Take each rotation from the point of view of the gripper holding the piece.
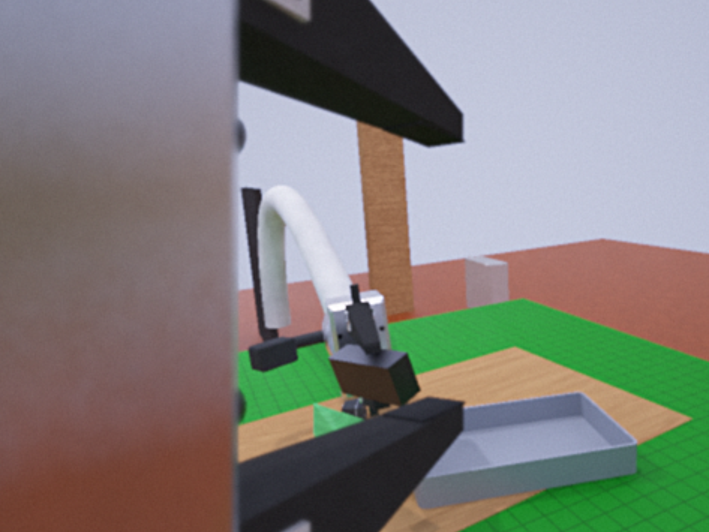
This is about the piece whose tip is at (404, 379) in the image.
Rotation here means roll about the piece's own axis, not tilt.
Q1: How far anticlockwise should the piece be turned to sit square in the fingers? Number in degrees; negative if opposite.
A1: +14
